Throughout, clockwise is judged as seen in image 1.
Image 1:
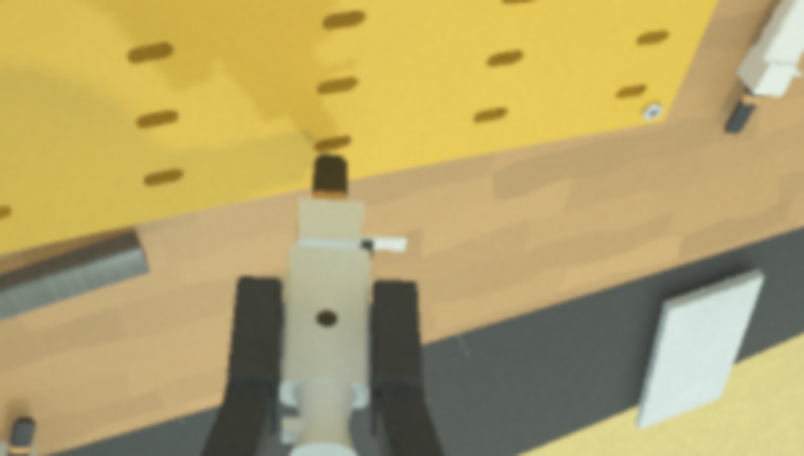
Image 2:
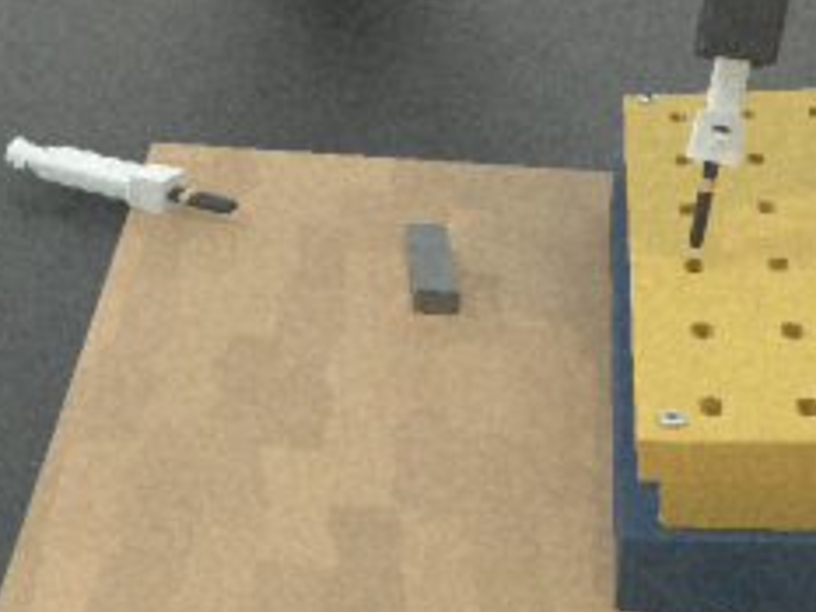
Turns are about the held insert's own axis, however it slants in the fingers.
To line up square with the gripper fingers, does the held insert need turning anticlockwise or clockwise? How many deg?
anticlockwise, 1 degree
